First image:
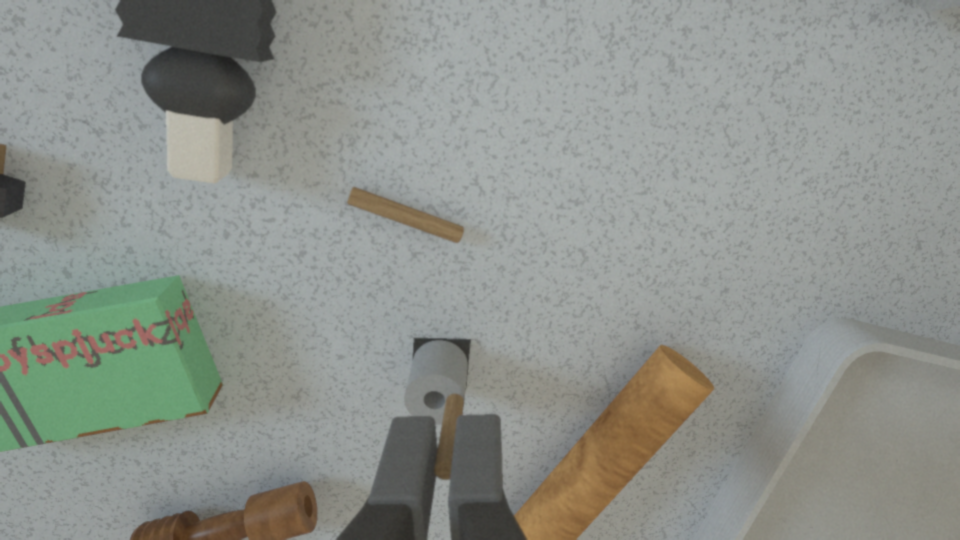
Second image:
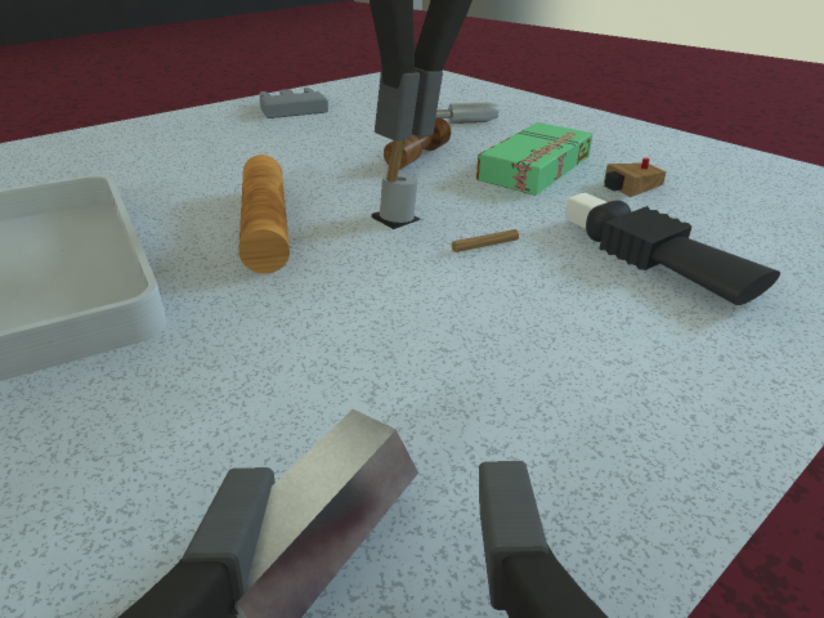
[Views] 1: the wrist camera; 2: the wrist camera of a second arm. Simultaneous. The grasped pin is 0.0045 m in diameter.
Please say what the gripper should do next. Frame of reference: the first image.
Tilt the grasped pin's tail end 6.7 degrees to the far side, pivoting on its tip. Move the grasped pin 5 mm left and 1 mm to the far side. Then push it straight in.
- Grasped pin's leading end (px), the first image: (455, 401)
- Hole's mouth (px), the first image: (434, 400)
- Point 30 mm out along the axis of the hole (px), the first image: (419, 490)
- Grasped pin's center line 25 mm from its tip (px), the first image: (446, 461)
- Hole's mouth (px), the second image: (400, 178)
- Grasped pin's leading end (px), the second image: (391, 179)
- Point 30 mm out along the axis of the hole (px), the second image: (407, 104)
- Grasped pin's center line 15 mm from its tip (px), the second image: (398, 144)
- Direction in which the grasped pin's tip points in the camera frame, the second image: [-0.19, 0.82, 0.54]
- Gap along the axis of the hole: 0 mm
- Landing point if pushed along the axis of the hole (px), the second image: (391, 180)
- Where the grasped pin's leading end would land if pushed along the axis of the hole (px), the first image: (455, 400)
